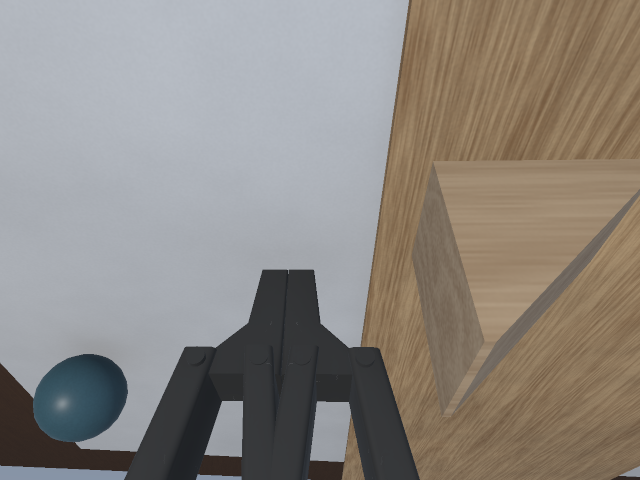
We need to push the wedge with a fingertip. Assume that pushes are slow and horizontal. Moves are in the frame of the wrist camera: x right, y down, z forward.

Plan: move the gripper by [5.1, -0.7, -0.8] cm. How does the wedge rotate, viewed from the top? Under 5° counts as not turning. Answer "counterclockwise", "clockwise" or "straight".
counterclockwise
